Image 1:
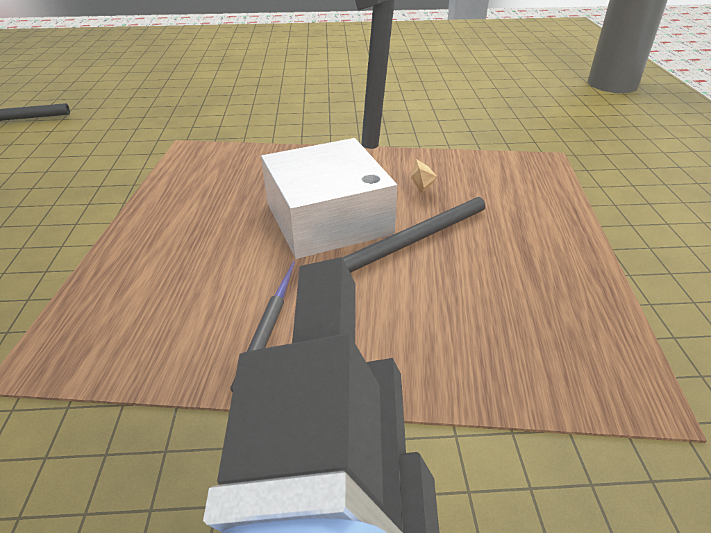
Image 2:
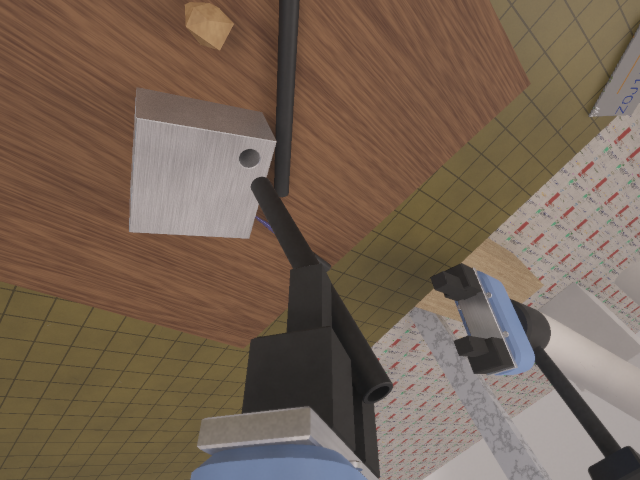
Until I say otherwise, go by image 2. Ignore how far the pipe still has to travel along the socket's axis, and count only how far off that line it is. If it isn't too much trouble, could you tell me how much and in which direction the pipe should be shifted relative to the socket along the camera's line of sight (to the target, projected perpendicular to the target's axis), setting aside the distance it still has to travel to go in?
2.0 mm toward the camera
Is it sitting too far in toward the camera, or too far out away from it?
Too far out away from it
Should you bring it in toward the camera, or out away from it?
In toward the camera
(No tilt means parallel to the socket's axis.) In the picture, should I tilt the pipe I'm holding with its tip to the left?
No
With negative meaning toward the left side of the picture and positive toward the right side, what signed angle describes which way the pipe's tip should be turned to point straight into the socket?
+5°
